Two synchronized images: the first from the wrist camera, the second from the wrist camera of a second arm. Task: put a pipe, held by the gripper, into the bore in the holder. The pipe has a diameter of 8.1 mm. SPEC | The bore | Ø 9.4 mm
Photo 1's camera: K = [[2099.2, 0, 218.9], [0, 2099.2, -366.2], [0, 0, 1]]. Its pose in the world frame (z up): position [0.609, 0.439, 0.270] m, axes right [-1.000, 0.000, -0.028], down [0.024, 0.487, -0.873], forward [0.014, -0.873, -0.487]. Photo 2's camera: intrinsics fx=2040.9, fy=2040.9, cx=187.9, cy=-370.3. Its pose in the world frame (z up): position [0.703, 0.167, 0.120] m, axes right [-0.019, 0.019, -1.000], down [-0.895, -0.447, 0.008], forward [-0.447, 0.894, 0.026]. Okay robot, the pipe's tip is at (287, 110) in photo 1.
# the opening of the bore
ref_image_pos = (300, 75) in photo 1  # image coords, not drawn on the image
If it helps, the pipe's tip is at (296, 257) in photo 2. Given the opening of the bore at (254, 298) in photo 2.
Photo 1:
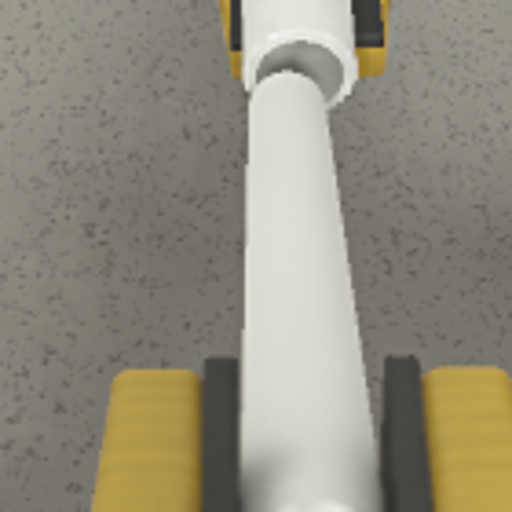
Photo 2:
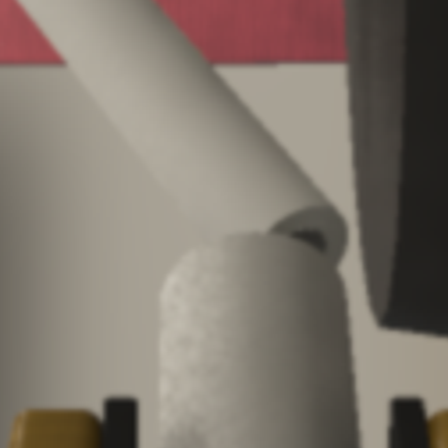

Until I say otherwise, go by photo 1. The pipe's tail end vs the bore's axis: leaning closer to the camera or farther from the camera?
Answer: closer
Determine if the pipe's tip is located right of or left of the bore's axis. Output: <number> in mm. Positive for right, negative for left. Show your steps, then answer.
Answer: Tip at (287, 110), bore at (300, 75)
Gap along the axis ≈ 2.1 mm
Pushed straight in, it lands at (286, 96)
Its miss has a component of 14.4 px left
Scale that way ≈ 9.37 px/mm
Offset = 14.4 / 9.37 = 1.5 mm
Final answer: -1.5
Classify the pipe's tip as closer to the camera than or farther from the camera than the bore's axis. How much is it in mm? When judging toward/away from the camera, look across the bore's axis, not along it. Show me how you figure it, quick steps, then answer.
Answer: Photo 1: tip at (287, 110), bore at (300, 75)
Photo 2: tip at (296, 257), bore at (254, 298)
Let g be the gap along the axis, d the offset away from photo 1's camera, and s the offset to the right in photo 1
s ≈ -1.5 mm
In photo 1 it looks 3.5 mm out along the axis: 0.64 g + 0.77 d = 3.5
In photo 2 it looks 2.9 mm across the axis (right is positive): 1.0 d - 0.05 s = 2.9
Solving: g = 2.1 mm, d = 2.8 mm
Final answer: 2.8 mm farther
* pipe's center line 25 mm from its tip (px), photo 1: (290, 167)
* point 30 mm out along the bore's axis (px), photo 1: (310, 285)
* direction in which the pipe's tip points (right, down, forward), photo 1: [0.02, 0.01, 1.00]
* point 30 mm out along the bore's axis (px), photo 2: (243, 15)
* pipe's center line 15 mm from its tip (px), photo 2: (188, 125)
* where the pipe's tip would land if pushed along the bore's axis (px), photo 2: (298, 280)
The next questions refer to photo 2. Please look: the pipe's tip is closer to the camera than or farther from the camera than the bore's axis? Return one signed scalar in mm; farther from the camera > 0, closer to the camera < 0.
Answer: -1.3
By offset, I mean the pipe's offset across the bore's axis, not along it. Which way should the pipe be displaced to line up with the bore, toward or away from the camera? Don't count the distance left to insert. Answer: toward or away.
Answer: away
